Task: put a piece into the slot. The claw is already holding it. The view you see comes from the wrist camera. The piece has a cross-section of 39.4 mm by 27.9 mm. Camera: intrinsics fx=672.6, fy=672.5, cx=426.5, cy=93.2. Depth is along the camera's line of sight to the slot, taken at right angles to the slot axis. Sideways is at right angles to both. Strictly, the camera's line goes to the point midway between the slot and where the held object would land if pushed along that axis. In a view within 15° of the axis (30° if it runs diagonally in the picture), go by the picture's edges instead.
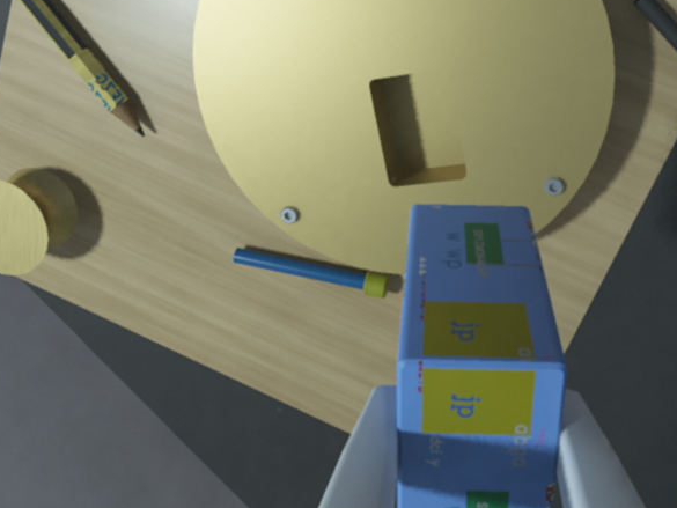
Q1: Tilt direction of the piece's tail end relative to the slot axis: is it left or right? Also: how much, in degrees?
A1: Right, 11°

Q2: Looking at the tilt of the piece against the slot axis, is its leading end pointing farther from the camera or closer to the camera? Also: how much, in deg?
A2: Closer, 4°

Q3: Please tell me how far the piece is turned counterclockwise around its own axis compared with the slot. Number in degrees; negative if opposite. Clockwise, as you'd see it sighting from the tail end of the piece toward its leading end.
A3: -12

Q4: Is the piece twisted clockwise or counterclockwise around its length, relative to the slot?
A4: Clockwise

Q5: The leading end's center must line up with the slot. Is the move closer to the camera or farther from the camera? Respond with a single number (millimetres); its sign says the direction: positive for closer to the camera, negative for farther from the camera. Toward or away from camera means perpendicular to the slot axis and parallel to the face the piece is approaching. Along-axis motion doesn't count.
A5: 1.8

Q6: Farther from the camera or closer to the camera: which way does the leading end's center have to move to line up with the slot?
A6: Closer

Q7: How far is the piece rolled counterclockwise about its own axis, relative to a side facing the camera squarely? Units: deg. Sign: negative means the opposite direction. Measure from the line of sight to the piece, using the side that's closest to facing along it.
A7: -5

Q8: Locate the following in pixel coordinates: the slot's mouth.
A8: (418, 129)

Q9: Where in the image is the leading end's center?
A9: (467, 274)

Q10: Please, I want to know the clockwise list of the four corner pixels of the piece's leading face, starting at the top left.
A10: (413, 205), (526, 207), (517, 338), (413, 335)

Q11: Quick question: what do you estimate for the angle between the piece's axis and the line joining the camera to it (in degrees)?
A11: 36°

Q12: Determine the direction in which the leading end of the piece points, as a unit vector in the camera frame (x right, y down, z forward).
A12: [0.02, -0.35, 0.94]

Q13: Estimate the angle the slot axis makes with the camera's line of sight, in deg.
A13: 20°

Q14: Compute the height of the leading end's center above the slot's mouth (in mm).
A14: 76.8 mm

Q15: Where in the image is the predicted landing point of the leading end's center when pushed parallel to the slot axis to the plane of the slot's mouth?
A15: (493, 168)

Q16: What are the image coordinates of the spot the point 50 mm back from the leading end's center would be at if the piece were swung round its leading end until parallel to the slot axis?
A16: (433, 414)
